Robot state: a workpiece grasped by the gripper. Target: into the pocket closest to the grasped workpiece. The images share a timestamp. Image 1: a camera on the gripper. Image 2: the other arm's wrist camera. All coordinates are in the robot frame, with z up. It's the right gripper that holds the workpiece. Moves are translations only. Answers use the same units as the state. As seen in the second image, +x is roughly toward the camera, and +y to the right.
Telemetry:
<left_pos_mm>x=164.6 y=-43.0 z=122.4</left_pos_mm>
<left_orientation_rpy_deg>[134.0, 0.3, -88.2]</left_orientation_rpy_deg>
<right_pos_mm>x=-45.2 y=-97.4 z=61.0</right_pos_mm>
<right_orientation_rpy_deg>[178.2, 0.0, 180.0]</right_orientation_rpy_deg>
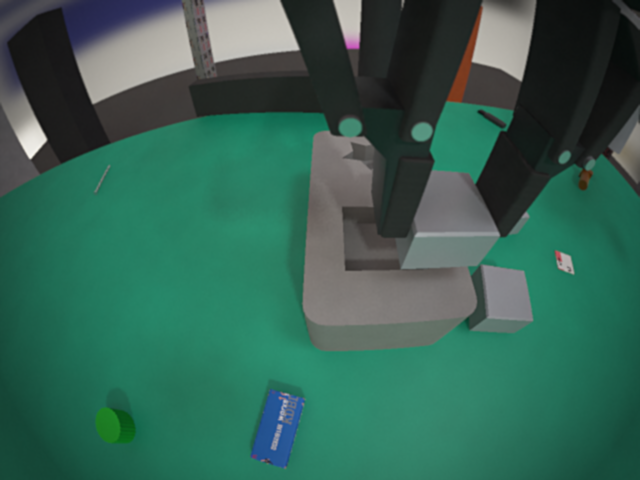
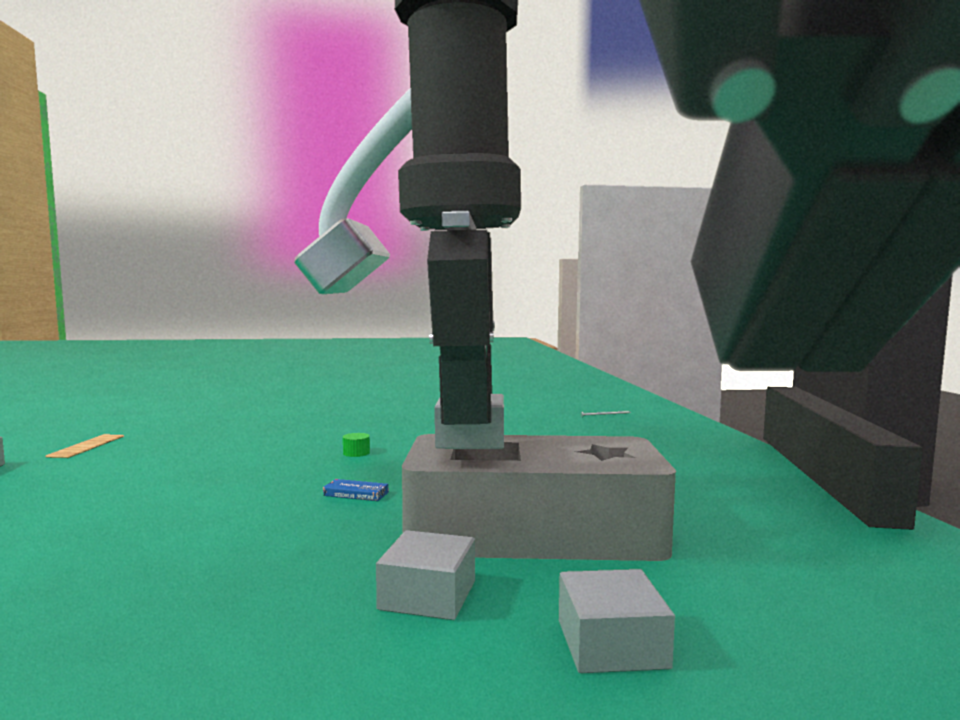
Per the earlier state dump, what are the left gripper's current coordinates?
x=164.6 y=-43.0 z=122.4
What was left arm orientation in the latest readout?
[134.0, 0.3, -88.2]
